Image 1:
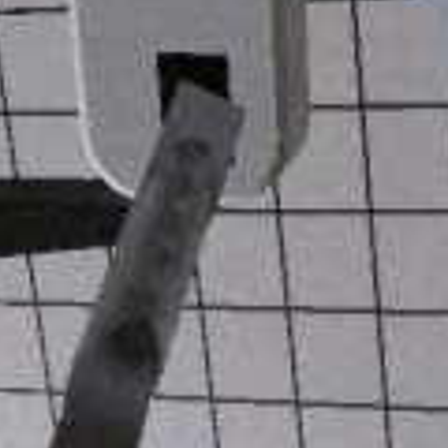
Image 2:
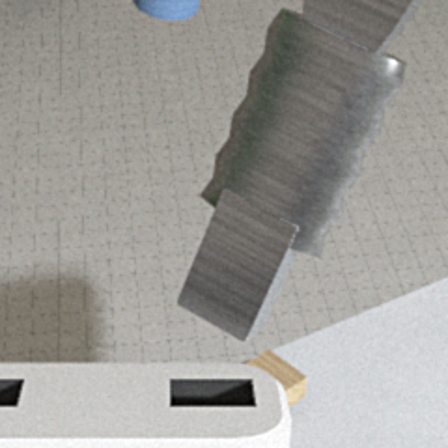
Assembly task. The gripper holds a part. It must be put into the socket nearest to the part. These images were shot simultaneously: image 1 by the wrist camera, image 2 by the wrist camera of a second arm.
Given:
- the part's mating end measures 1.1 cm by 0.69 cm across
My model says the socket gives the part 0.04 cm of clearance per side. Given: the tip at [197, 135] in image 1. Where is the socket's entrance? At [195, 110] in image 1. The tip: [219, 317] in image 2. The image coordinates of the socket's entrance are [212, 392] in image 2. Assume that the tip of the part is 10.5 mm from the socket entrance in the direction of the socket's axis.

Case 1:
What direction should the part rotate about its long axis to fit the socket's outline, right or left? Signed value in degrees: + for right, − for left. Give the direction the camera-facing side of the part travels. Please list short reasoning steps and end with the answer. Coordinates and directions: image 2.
Across its tip, its midline runs from [187, 299] to [252, 335]
Matched to the socket, that would run from [183, 305] to [254, 329]
So it's rolled about 27° left
=> 27

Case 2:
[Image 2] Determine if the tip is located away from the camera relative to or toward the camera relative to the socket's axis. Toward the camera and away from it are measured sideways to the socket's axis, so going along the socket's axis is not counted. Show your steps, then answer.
Image 2: tip at [219, 317], socket at [212, 392]
Image 1: tip at [197, 135], socket at [195, 110]
Let g be the gap along the axis, d the offset away from image 2's camera, and s the offset to the right in image 2
s ≈ 0.7 mm
In image 2 it looks 10.3 mm out along the axis: 0.87 g + 0.5 d = 10.3
In image 1 it looks 1.4 mm out along the axis: 0.27 g - 0.76 d + 0.59 s = 1.4
Solving: g = 10.5 mm, d = 2.4 mm
=> Away

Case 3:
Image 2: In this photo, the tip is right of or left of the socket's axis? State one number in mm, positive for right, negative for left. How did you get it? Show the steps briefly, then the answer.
Tip at [219, 317], socket at [212, 392]
Gap along the axis ≈ 10.5 mm
Pushed straight in, it lands at [217, 384]
Its miss has a component of 5.2 px right
Scale that way ≈ 7.12 px/mm
Offset = 5.2 / 7.12 = 0.7 mm
=> 0.7
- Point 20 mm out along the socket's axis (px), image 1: [149, 143]
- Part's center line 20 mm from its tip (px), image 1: [158, 249]
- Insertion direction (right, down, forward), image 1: [0.03, -0.40, 0.92]
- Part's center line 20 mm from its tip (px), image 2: [277, 186]
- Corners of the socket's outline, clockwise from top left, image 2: [170, 379], [252, 379], [256, 406], [170, 406]
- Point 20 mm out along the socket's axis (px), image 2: [215, 259]
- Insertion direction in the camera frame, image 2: [0.00, 0.89, 0.45]
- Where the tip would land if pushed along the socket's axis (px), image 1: [218, 118]

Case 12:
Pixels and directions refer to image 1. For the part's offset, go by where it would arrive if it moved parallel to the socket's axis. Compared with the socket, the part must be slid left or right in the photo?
Left
